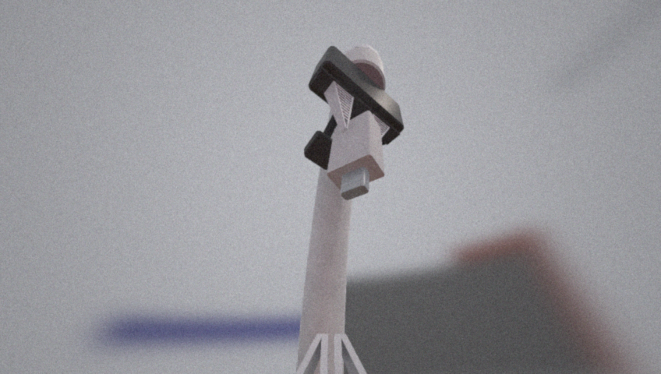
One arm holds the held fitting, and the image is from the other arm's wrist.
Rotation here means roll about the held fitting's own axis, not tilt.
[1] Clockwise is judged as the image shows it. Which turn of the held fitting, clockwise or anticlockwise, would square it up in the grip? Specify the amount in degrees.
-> Anticlockwise, 18°
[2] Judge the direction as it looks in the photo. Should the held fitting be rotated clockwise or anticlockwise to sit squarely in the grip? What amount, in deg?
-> Anticlockwise, 18°
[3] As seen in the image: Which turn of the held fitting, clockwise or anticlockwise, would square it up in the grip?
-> Anticlockwise
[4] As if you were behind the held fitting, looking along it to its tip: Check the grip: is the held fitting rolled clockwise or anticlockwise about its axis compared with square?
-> Anticlockwise
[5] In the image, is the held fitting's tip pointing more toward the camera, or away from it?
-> Toward
